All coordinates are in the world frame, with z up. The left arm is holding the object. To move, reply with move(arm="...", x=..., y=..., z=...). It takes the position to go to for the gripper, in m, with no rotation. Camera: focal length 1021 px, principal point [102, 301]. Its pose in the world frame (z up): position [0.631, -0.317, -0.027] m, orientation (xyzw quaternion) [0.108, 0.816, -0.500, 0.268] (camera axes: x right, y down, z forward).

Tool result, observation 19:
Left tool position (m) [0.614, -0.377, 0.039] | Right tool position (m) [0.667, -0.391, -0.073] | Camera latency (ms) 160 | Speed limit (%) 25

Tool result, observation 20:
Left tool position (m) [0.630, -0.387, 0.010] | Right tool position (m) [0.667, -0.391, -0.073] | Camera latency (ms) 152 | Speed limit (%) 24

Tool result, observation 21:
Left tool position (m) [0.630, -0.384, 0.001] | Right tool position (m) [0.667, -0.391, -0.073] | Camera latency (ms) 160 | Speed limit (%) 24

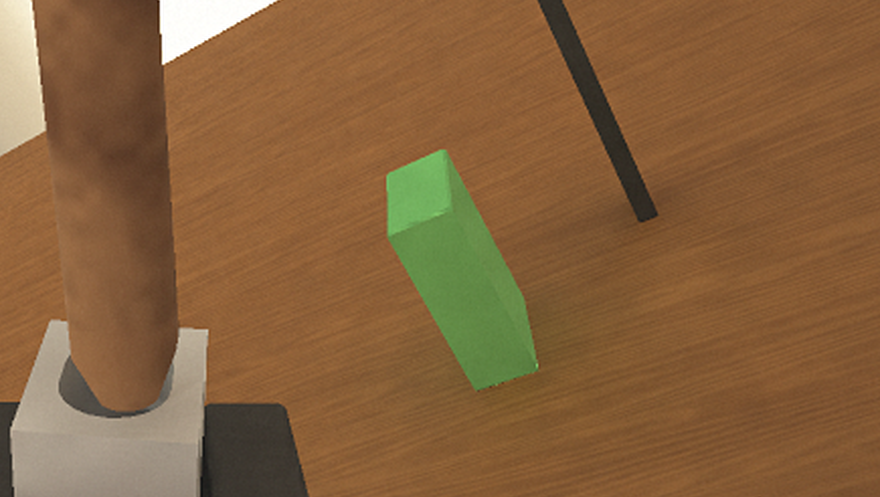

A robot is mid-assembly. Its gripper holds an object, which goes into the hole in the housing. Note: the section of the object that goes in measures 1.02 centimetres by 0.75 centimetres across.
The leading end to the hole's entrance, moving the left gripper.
move(arm="left", x=0.631, y=-0.386, z=0.001)

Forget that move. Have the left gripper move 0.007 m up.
move(arm="left", x=0.630, y=-0.384, z=0.008)
